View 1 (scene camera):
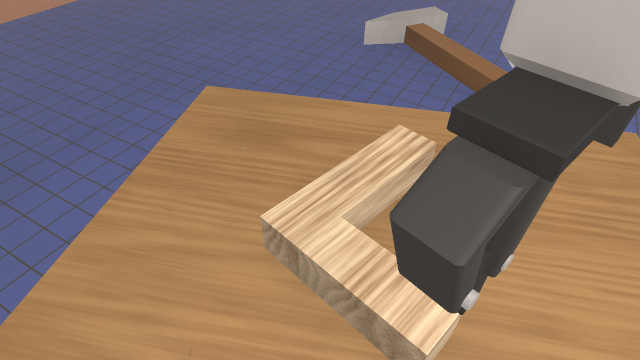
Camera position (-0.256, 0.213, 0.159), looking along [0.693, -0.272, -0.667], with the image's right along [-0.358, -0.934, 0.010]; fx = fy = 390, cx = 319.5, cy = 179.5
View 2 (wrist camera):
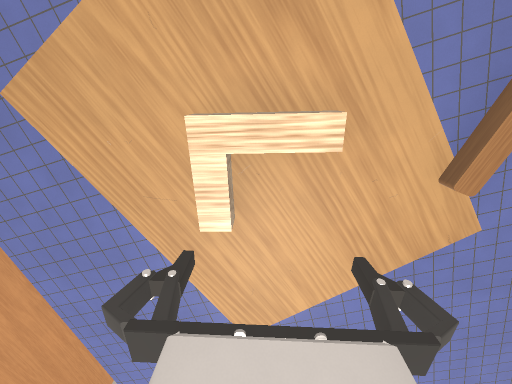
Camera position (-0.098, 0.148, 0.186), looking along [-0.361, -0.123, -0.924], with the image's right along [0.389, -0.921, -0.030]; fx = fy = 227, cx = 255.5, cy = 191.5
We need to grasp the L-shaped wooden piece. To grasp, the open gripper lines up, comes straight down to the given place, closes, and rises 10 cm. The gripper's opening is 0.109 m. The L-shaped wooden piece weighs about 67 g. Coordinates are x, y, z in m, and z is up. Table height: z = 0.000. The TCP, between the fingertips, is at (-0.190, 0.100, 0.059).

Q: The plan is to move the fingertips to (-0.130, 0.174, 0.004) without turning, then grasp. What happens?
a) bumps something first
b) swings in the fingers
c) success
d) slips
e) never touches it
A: a

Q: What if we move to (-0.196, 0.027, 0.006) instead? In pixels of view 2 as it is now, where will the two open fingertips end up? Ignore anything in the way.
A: (281, 251) and (396, 256)

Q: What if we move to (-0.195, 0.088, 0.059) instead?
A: (208, 268) and (363, 275)
